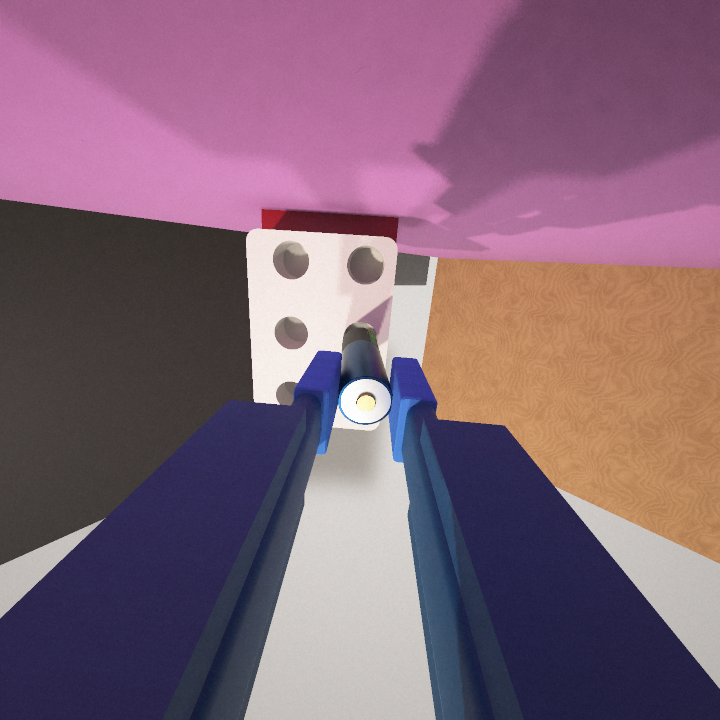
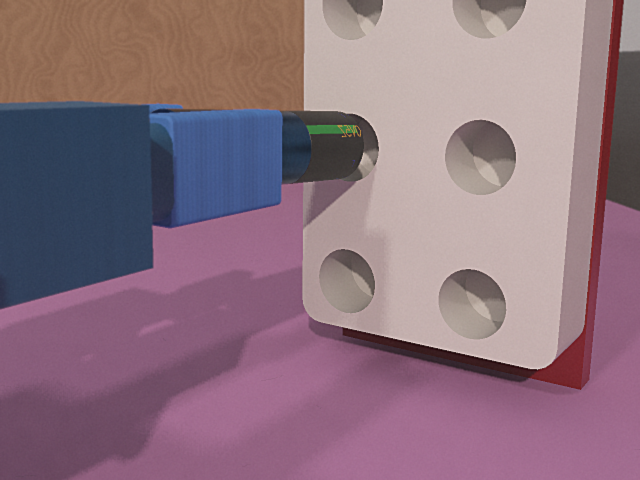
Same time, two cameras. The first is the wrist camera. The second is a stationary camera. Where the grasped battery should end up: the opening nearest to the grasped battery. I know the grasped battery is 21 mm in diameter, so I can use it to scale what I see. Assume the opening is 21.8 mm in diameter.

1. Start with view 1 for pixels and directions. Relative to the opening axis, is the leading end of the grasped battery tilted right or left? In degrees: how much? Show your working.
Leading end at (359, 343)
50 mm back along its center line: (363, 379)
If it were straight, that would be at (354, 373)
The difference has a component of 8.7 px right
At about 2.27 px/mm, that's 8.7 / 2.27 = 3.8 mm
Its rear end leans asin(3.8 / 50) = 4° that way, so its leading end points left
Answer: Left, 4°
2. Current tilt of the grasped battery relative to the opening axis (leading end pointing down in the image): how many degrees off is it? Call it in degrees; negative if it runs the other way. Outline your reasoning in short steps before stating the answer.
Leading end at (359, 343)
50 mm back along its center line: (363, 379)
If it were straight, that would be at (354, 373)
The difference has a component of 5.2 px down in the image
At about 2.11 px/mm, that's 5.2 / 2.11 = 2.5 mm
Its rear end leans asin(2.5 / 50) = 3° that way, so its leading end points up in the image
Answer: -3
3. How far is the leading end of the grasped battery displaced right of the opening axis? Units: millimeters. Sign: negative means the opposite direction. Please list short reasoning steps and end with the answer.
Leading end at (359, 343), opening at (360, 338)
Gap along the axis ≈ 7.4 mm
Pushed straight in, it lands at (360, 340)
Its miss has a component of 0.2 px left
Scale that way ≈ 1.58 px/mm
Offset = 0.2 / 1.58 = 0.1 mm
Answer: -0.1
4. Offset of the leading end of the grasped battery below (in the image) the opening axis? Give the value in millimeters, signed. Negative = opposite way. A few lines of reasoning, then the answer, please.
Leading end at (359, 343), opening at (360, 338)
Gap along the axis ≈ 7.4 mm
Pushed straight in, it lands at (360, 340)
Its miss has a component of 2.0 px down in the image
Scale that way ≈ 1.53 px/mm
Offset = 2.0 / 1.53 = 1.3 mm
Answer: 1.3
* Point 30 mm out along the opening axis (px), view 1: (357, 352)
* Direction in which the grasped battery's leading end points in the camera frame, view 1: [-0.02, -0.35, 0.94]
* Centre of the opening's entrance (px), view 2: (349, 147)
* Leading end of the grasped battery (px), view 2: (336, 145)
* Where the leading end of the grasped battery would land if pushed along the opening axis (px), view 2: (349, 143)
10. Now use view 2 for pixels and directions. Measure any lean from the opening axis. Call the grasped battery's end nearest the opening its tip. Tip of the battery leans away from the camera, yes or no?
No
